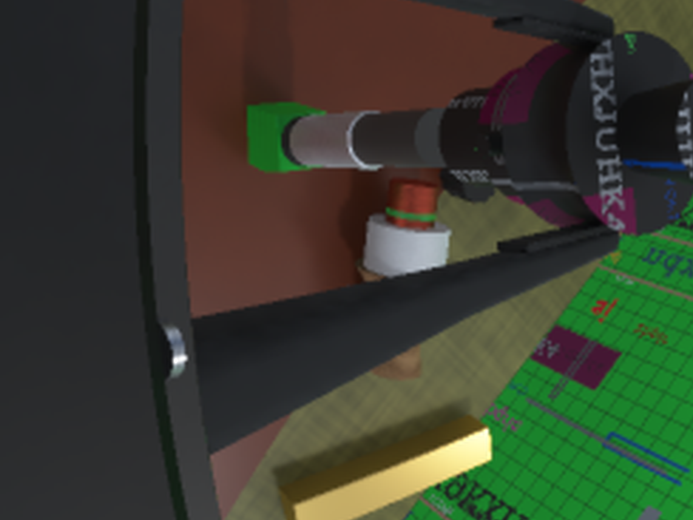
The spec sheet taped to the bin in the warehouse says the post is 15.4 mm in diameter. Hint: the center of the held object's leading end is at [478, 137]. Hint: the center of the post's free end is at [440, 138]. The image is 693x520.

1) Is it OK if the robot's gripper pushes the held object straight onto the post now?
Yes. It's lined up and straight, so slide it straight on.
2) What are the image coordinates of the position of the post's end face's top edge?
[439, 107]
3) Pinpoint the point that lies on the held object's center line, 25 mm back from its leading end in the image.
[544, 135]
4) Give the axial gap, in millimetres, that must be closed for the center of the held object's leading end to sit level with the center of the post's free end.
17.0 mm
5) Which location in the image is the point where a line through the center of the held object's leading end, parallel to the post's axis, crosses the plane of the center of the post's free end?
[440, 138]
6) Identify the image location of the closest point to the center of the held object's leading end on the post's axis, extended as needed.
[478, 137]
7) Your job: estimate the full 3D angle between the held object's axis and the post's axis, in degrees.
0.0
